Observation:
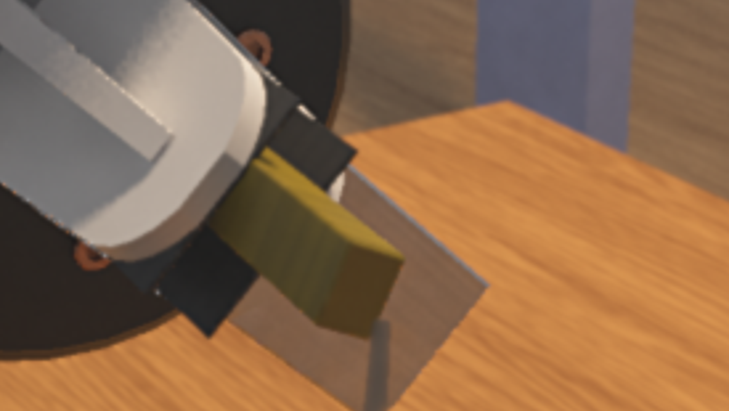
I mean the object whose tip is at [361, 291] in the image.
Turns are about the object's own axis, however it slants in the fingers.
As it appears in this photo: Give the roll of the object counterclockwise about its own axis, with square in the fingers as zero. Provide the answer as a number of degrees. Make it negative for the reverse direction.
+18.3
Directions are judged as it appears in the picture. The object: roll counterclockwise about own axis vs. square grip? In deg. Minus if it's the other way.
+18.3
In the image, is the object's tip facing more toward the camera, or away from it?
toward
